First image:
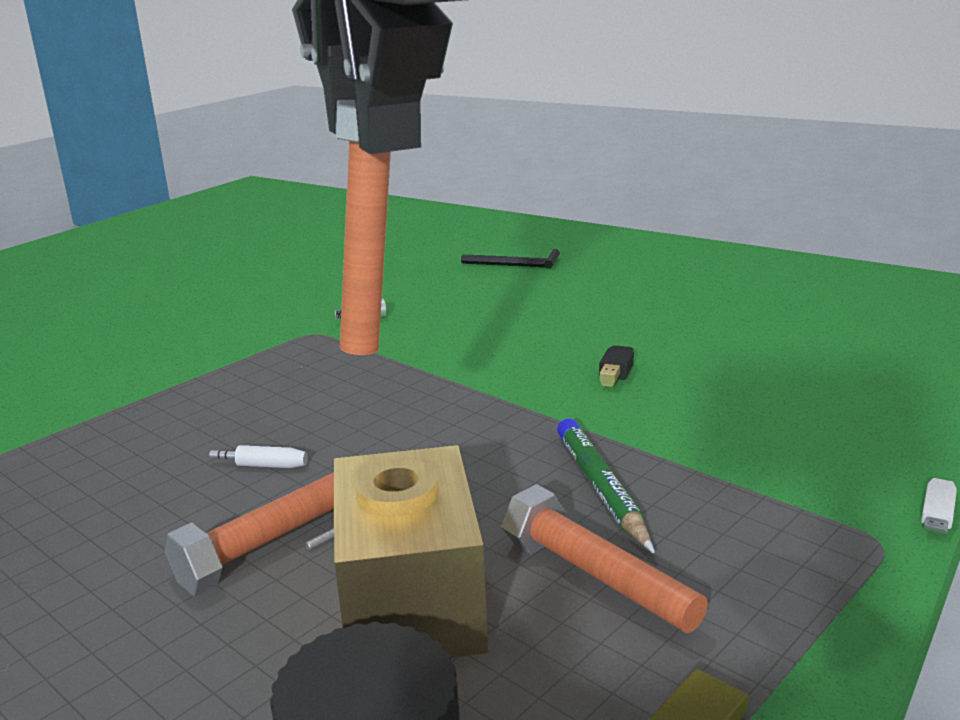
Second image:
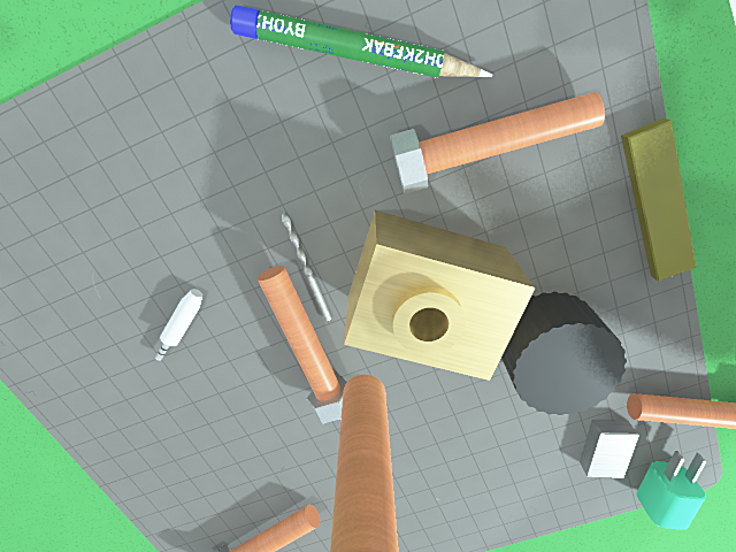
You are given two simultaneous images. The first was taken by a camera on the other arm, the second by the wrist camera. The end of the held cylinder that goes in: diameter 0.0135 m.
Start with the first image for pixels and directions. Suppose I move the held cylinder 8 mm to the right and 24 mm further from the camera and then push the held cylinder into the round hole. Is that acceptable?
No. That move goes the wrong way. Tilt the held cylinder's rear end 8.2° to the left and 2.0° nearer to the camera, pivoting on its tip. Shift the held cylinder 8 mm to the right and 24 mm nearer to the camera. Then guide it straight in.
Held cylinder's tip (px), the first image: (359, 347)
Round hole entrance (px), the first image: (396, 479)
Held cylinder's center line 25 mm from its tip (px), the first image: (362, 279)
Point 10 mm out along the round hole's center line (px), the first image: (393, 454)
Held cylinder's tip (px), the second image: (364, 393)
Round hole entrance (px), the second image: (429, 324)
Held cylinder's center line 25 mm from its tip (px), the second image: (364, 442)
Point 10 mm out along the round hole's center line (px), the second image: (432, 338)
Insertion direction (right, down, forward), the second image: [-0.01, -0.41, 0.91]
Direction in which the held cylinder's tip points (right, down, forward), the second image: [-0.01, -0.28, 0.96]
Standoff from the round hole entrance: 40 mm
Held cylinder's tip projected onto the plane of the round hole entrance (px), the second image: (365, 327)
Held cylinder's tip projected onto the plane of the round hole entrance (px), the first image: (369, 448)
